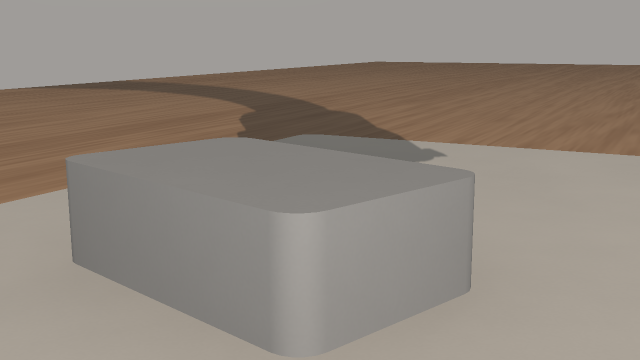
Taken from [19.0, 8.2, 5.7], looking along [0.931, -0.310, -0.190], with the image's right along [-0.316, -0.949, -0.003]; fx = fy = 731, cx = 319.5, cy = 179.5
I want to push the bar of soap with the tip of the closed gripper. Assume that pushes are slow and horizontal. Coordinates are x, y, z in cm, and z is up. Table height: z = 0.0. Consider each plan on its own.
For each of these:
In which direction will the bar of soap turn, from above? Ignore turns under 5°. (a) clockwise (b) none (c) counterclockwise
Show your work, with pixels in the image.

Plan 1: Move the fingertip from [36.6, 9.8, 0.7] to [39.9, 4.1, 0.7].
Center of mass: [258, 218]
Path: [12, 261] to [227, 211]
Looking along the push, its line passes 3.3 cm left of the center of mass.
Pushing on the left turns it clockwise.
Answer: a

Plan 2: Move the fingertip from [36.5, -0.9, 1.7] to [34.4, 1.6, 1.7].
Center of mass: [258, 218]
Path: [437, 189] to [378, 213]
Looking along the push, its line passes 2.9 cm left of the center of mass.
Pushing on the left turns it clockwise.
Answer: a

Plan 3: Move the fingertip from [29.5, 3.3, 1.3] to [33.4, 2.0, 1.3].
Center of mass: [258, 218]
Path: [403, 311] to [380, 242]
Looking along the push, its line passes 2.8 cm right of the center of mass.
Pushing on the right turns it counterclockwise.
Answer: c

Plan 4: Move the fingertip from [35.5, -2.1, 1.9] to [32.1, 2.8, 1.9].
Center of mass: [258, 218]
Path: [494, 185] to [368, 234]
Looking along the push, its line passes 4.0 cm left of the center of mass.
Pushing on the left turns it clockwise.
Answer: a

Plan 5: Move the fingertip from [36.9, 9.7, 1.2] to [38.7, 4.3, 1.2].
Center of mass: [258, 218]
Path: [19, 237] to [231, 204]
Looking along the push, its line passes 2.5 cm left of the center of mass.
Pushing on the left turns it clockwise.
Answer: a
